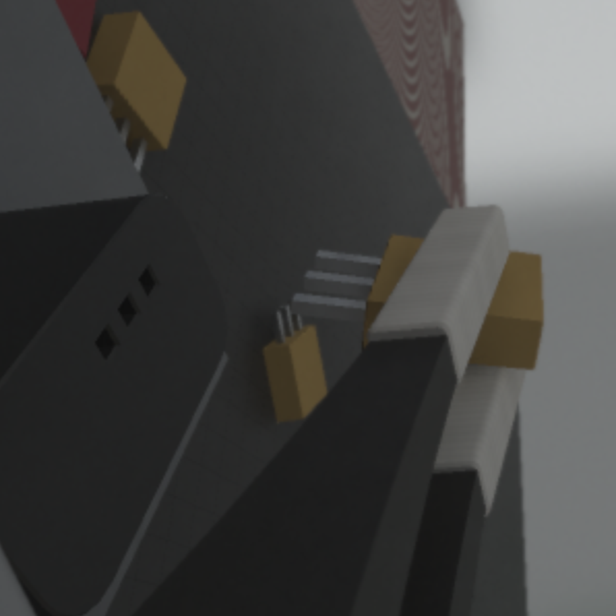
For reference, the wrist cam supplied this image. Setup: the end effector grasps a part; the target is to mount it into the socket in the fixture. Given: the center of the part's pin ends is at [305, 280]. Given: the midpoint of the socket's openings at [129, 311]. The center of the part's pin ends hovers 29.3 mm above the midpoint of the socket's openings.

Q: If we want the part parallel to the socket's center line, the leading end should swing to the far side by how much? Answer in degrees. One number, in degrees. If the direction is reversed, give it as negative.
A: +11

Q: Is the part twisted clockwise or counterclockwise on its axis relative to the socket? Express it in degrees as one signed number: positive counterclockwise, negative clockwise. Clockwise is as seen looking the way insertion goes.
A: -10

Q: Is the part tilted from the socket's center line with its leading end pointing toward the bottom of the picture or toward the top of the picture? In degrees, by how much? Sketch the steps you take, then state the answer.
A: Leading end at [305, 280]
30 mm back along its center line: [491, 303]
If it were straight, that would be at [490, 257]
The difference has a component of 46.3 px toward the bottom of the picture
At about 5.99 px/mm, that's 46.3 / 5.99 = 7.7 mm
Its tail end leans asin(7.7 / 30) = 15° that way, so its leading end points toward the top of the picture
Final answer: Up, 15°

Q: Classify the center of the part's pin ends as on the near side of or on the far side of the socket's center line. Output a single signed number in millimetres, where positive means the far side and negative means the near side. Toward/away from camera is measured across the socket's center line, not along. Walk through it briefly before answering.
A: Leading end at [305, 280], socket at [129, 311]
Gap along the axis ≈ 29.3 mm
Pushed straight in, it lands at [122, 303]
Its miss has a component of 6.1 px to the near side
Scale that way ≈ 3.67 px/mm
Offset = 6.1 / 3.67 = 1.7 mm
Final answer: -1.7

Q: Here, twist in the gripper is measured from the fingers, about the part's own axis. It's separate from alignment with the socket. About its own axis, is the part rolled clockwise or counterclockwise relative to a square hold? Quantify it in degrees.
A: Counterclockwise, 1°

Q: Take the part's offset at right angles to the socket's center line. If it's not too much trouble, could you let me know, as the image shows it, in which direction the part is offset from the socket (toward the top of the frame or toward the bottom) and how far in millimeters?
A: Toward the top of the frame, 1.5 mm

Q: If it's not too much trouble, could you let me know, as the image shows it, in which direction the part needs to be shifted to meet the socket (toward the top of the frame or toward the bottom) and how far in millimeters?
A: Toward the bottom of the frame, 1.5 mm

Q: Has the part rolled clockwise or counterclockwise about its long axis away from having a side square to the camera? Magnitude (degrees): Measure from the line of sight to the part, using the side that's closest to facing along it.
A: Counterclockwise, 28°
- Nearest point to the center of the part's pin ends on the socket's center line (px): [310, 288]
